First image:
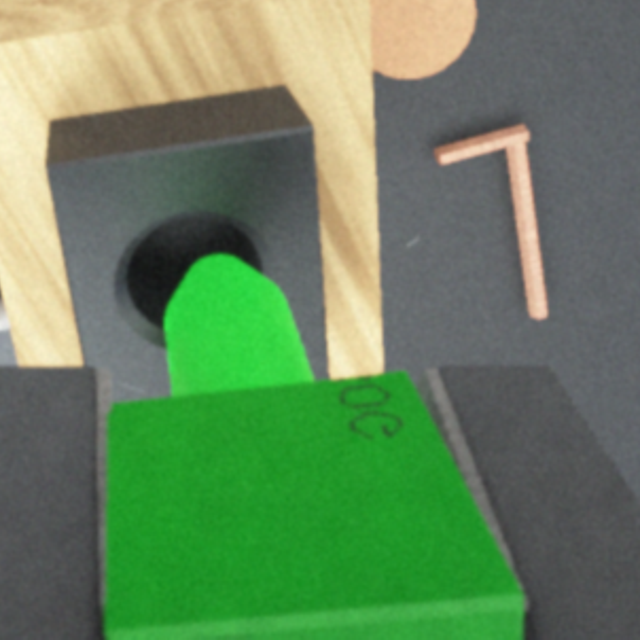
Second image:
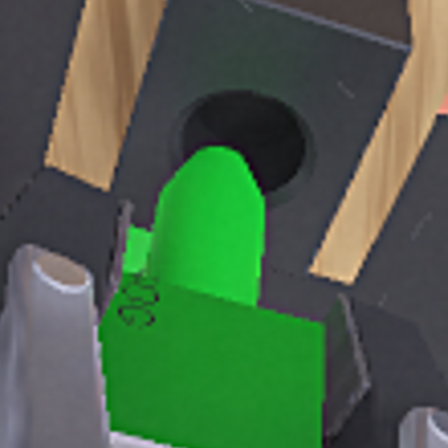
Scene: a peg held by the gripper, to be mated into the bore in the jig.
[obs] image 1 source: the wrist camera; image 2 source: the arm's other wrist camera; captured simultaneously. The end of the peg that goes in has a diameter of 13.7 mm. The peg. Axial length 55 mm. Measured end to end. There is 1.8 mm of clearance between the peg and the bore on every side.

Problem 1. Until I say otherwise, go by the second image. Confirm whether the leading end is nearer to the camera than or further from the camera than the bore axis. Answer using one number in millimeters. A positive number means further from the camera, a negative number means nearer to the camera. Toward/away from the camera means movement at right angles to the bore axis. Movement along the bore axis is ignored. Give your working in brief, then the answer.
The second image: leading end at (217, 170), bore at (241, 153)
The first image: leading end at (218, 283), bore at (196, 284)
Let g be the gap along the axis, d the offset away from the second image's camera, and s the offset to the right in the second image
s ≈ -2.7 mm
In the second image it looks 2.8 mm out along the axis: 0.58 g + 0.81 d + 0.01 s = 2.8
In the first image it looks 0.5 mm out along the axis: 0.54 g - 0.84 d + 0.05 s = 0.5
Solving: g = 3.1 mm, d = 1.3 mm
So: +1.3

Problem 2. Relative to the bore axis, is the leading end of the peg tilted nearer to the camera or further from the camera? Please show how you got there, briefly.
If it were straight, the peg would be seen about 37° from end-on
It's seen about 39° from end-on
Its tail end leans 39 - 37 = 2° further from the camera, so its leading end points nearer to the camera
So: Nearer

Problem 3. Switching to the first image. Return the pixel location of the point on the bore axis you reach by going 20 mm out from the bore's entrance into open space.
(220, 389)

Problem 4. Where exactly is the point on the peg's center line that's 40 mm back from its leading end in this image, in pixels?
(279, 556)

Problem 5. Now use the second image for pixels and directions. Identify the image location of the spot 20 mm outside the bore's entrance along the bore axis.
(225, 248)

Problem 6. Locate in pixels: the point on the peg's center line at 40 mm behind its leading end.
(182, 402)

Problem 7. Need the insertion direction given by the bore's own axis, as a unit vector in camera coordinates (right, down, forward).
[0.13, -0.45, 0.88]

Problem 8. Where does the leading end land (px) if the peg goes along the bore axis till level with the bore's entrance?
(220, 157)

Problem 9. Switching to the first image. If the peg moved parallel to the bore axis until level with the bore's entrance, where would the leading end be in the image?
(214, 270)
